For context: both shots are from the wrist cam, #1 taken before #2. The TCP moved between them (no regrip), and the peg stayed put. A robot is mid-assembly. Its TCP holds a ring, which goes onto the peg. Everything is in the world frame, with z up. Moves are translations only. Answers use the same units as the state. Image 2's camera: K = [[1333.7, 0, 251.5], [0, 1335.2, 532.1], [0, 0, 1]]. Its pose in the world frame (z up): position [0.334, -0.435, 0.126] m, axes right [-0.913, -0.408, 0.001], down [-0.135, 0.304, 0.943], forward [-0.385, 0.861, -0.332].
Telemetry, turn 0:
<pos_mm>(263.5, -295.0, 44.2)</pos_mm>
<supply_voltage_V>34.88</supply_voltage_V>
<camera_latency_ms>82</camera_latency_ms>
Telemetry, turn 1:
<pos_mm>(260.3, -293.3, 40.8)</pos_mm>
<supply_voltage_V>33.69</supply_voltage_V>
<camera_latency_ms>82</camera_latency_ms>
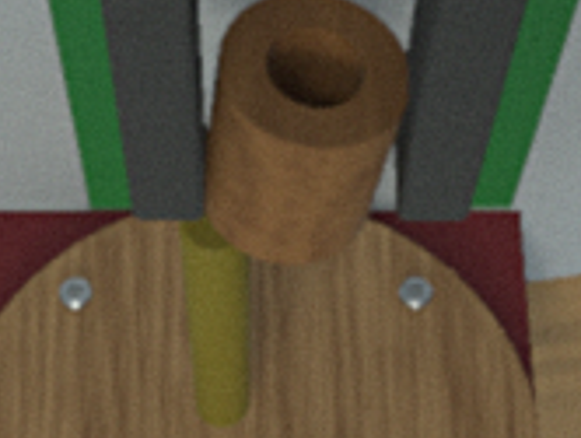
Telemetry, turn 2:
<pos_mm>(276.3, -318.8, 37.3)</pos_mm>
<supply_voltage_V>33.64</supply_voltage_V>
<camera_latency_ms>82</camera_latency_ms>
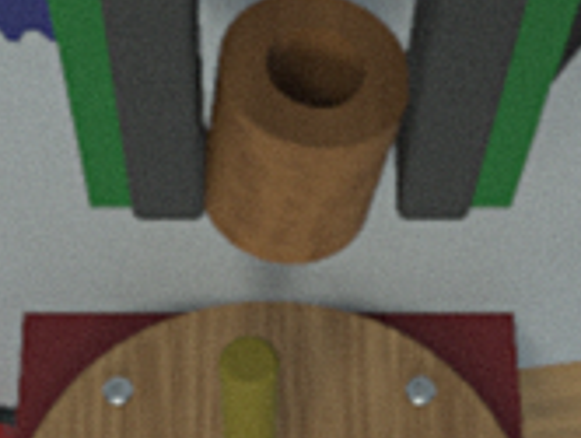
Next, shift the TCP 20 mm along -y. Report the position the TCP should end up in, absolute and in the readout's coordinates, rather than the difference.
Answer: (276.3, -338.8, 37.3)
